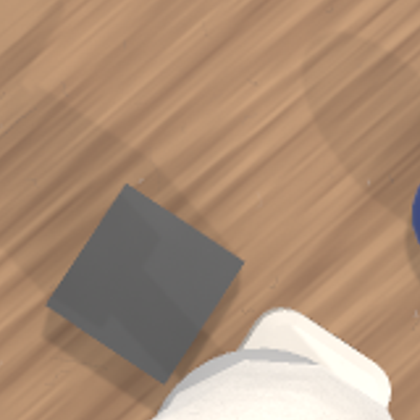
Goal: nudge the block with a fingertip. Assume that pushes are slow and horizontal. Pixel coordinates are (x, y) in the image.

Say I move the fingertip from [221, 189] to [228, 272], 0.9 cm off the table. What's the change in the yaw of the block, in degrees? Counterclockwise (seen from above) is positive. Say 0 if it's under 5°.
-24
